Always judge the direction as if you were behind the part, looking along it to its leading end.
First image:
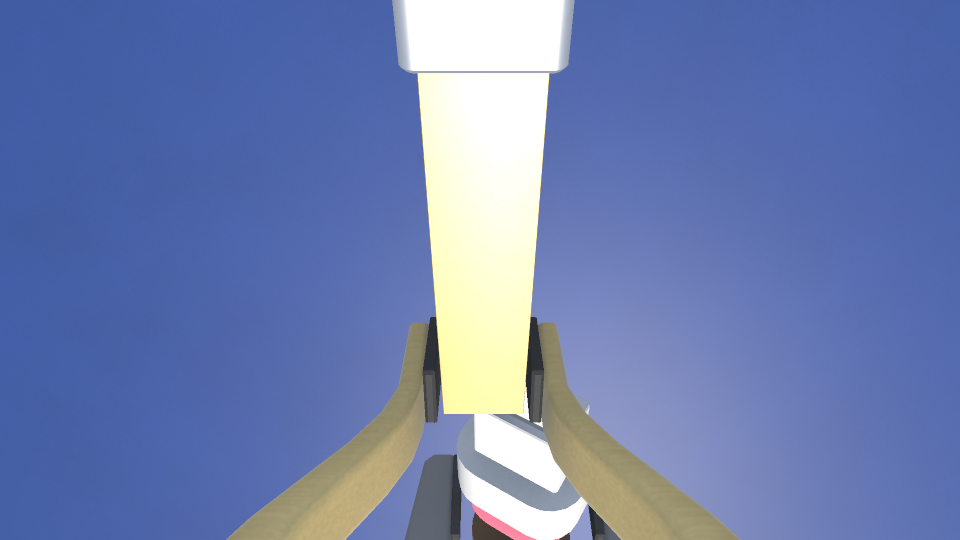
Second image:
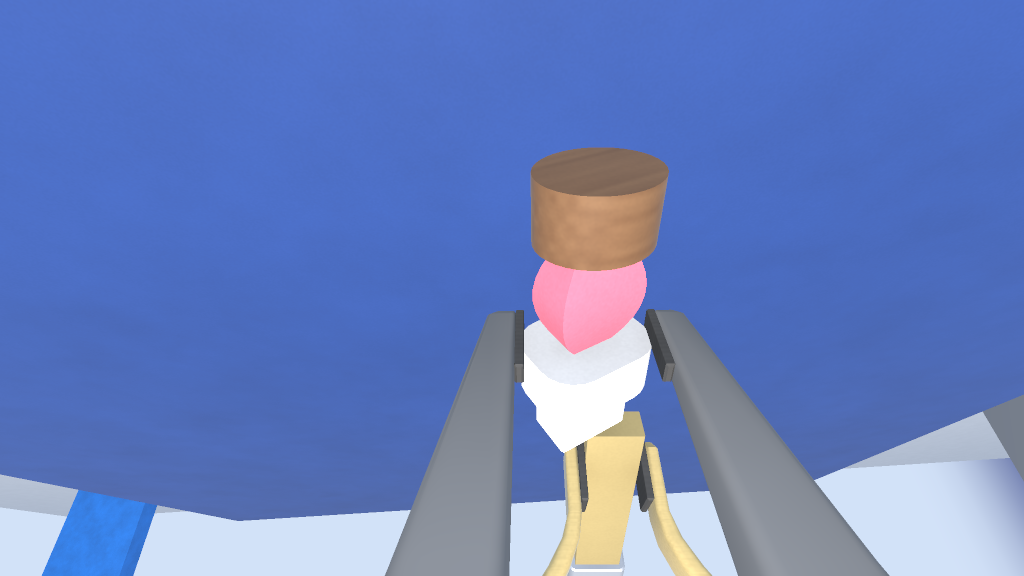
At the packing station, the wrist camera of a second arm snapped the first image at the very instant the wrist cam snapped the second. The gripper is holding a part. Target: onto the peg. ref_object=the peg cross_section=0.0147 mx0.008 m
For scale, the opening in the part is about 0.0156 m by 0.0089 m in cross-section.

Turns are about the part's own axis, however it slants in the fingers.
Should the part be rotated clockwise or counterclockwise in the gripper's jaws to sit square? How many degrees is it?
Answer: 32° clockwise

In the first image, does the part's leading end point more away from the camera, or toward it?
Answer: toward

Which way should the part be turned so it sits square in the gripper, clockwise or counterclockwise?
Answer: clockwise
